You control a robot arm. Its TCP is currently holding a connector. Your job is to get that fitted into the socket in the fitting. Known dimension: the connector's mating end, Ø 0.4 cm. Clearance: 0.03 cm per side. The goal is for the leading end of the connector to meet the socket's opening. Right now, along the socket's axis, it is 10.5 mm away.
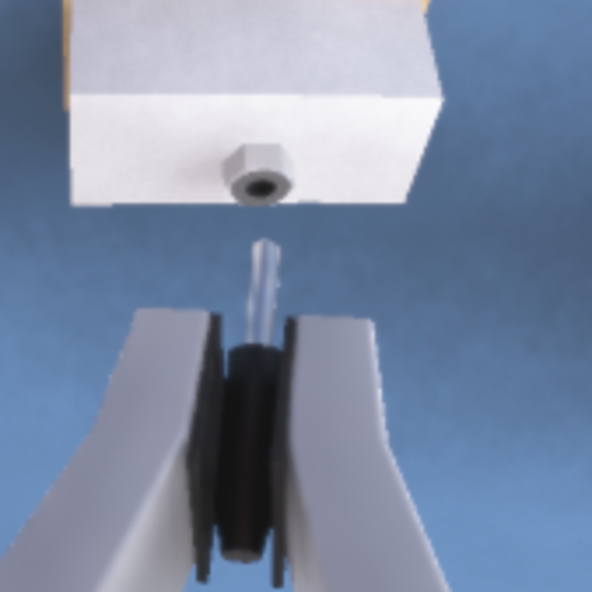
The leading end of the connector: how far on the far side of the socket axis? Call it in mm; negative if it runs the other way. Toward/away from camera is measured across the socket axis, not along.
-0.6
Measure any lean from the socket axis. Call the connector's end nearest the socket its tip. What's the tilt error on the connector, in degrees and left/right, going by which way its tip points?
9° right
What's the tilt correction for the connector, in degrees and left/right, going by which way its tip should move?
9° left
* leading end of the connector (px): (267, 245)
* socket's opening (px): (260, 188)
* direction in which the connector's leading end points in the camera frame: [0.04, -0.90, 0.43]
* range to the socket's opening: 17.5 cm
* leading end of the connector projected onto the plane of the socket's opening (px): (261, 185)
